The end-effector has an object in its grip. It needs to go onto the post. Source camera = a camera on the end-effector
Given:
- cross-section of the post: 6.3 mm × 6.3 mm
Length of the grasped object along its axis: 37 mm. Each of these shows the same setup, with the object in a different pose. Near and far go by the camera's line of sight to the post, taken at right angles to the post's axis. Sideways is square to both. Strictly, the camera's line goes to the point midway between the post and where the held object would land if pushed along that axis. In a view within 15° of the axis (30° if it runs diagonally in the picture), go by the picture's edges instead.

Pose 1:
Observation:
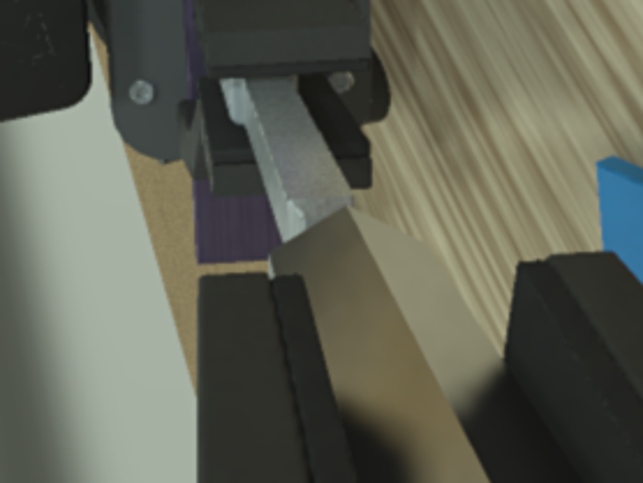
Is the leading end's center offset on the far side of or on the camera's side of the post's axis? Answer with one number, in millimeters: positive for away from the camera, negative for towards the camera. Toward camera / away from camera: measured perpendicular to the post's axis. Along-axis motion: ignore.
0
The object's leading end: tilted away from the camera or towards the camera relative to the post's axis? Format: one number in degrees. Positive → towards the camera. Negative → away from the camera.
0
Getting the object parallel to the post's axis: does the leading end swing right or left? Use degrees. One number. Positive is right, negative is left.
0

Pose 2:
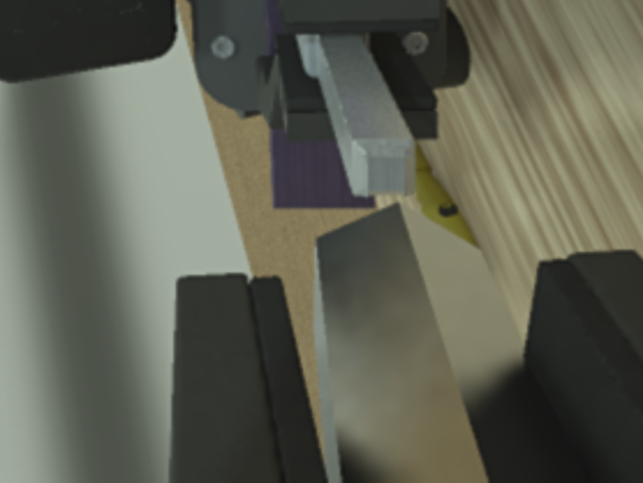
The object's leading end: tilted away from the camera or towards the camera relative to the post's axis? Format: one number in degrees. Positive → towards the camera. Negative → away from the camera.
-2
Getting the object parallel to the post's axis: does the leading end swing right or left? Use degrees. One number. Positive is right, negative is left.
-2

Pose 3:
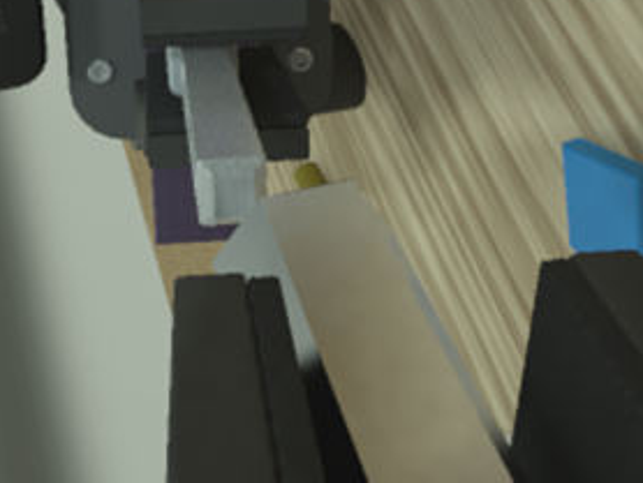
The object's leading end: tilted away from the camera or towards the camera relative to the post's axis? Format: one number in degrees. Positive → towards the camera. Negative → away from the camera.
24
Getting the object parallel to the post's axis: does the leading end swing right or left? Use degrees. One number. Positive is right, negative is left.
4

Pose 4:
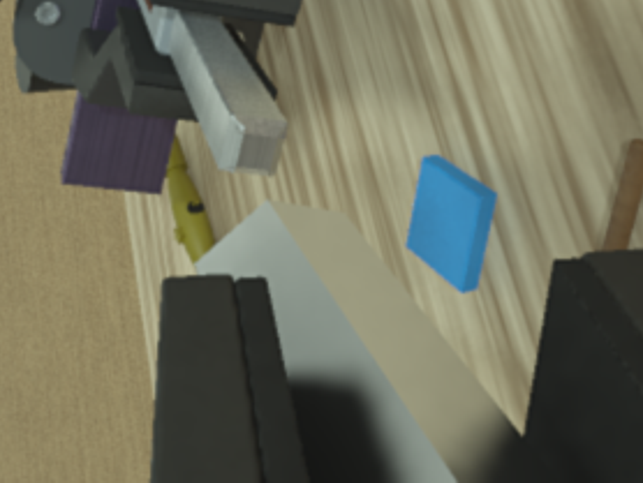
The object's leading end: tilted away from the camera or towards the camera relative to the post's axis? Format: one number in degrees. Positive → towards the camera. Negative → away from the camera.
8
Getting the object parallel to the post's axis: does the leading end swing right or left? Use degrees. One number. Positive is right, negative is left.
5

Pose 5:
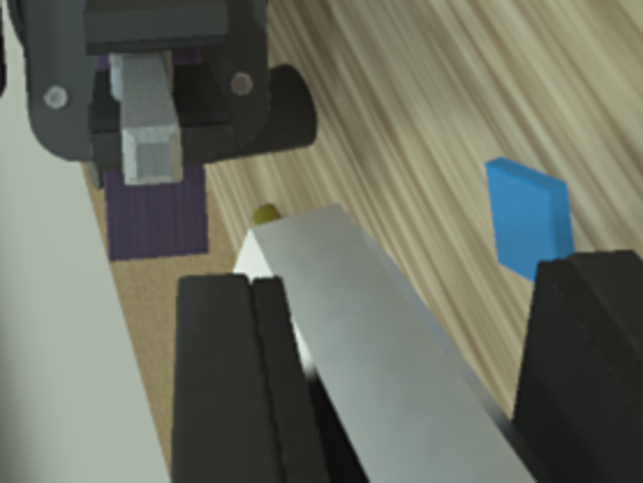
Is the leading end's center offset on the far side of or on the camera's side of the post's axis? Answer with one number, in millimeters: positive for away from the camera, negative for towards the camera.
5
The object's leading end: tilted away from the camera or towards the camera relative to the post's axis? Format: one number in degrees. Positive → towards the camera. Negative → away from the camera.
9
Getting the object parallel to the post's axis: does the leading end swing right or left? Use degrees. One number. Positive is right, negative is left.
4

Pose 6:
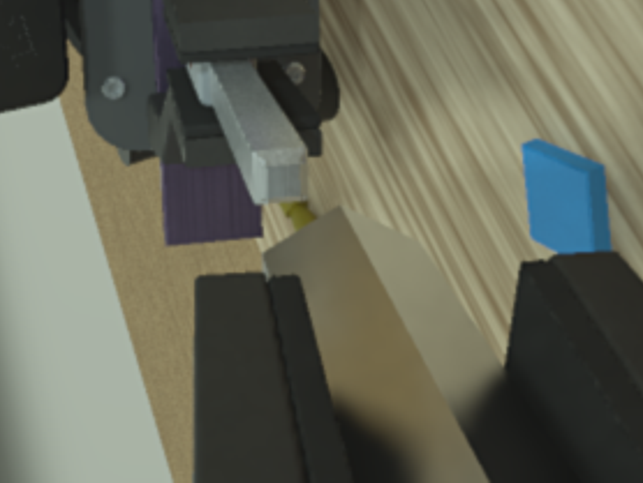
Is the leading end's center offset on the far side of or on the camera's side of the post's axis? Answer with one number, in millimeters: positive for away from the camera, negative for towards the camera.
-2
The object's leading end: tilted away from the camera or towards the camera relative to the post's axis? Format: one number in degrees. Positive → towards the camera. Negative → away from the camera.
1
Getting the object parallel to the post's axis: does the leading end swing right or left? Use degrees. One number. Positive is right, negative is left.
-3

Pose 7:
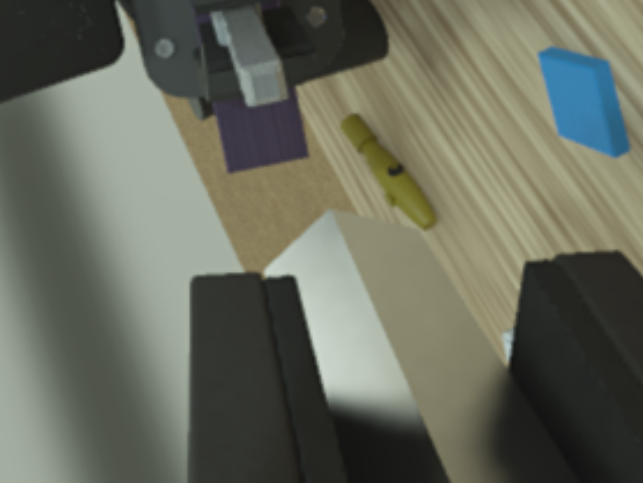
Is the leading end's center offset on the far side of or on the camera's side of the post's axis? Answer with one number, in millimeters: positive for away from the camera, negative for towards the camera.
-2
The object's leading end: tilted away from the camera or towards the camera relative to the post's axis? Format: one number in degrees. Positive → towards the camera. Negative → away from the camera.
0
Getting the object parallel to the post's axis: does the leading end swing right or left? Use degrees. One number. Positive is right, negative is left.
0

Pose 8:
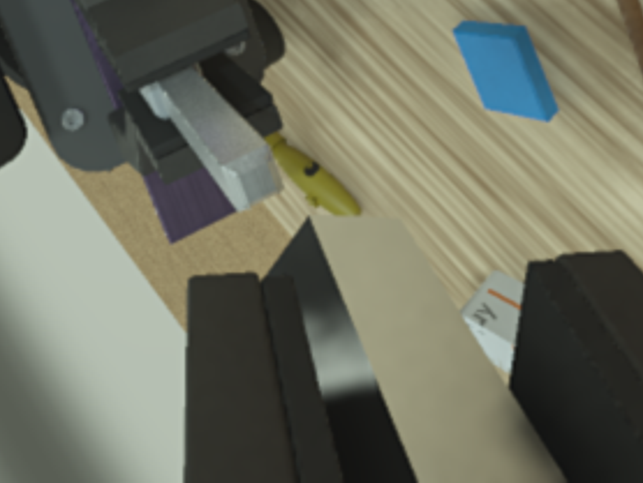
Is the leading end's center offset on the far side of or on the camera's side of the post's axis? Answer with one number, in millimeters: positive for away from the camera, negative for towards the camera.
-4
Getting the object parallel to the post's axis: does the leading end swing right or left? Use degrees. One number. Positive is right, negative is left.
-11
